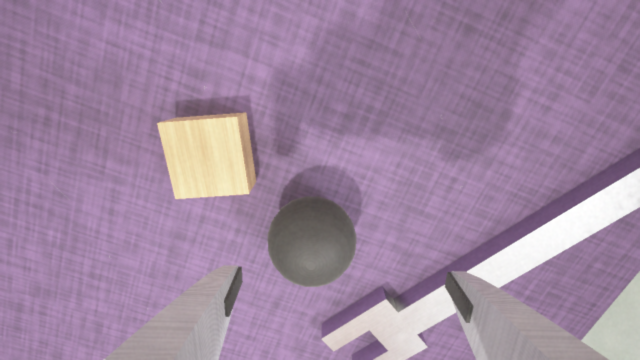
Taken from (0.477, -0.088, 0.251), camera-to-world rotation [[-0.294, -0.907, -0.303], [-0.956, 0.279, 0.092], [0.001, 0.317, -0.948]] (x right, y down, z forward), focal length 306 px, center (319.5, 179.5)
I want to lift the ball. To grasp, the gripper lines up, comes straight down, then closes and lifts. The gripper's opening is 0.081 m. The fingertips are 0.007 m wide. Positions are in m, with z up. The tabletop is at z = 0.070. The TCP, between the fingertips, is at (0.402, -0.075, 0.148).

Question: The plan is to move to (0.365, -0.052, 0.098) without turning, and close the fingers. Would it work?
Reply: No
